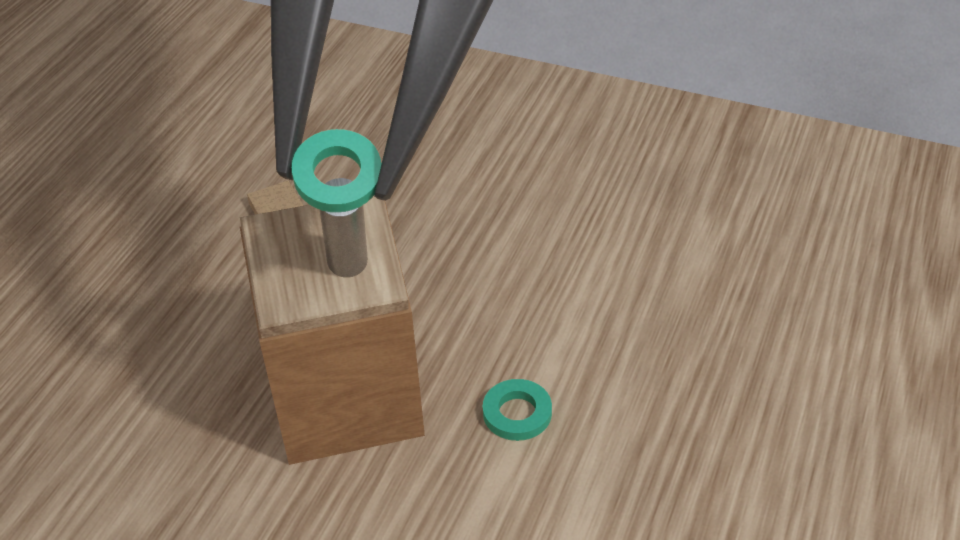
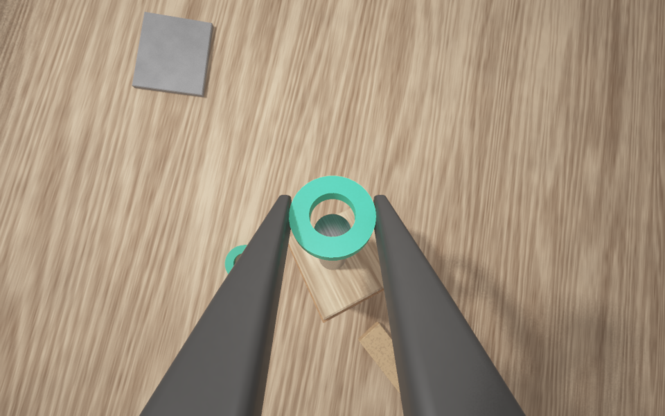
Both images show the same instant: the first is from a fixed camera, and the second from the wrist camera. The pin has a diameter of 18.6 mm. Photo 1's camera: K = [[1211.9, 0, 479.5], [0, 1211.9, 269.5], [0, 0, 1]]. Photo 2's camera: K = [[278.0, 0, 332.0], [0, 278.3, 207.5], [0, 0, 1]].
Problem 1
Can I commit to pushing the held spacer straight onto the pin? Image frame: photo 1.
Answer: Yes. It's lined up and straight, so guide it straight on.

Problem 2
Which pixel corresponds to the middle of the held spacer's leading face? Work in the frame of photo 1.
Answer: x=337, y=175

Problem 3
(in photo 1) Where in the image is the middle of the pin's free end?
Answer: x=340, y=196

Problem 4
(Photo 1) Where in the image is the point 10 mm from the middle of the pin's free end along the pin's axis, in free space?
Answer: x=338, y=184

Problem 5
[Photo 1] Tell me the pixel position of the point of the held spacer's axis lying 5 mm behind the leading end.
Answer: x=336, y=168

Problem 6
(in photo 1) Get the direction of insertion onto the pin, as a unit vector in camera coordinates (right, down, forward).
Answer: [-0.04, 0.47, 0.88]

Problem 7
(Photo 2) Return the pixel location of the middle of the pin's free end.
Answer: x=332, y=231

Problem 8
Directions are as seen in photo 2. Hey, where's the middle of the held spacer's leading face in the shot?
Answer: x=332, y=219

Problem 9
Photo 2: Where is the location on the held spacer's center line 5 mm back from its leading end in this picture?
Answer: x=332, y=215

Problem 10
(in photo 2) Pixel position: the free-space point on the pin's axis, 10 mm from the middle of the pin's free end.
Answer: x=332, y=225

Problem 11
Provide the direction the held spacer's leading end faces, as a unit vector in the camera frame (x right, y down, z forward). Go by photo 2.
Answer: [0.01, 0.37, 0.93]

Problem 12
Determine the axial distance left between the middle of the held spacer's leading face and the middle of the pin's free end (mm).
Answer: 17.0 mm

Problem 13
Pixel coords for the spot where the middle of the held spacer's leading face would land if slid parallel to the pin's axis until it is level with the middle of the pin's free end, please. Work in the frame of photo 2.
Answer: x=332, y=231

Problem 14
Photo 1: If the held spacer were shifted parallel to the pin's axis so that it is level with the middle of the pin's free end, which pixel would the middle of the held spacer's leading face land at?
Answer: x=340, y=197
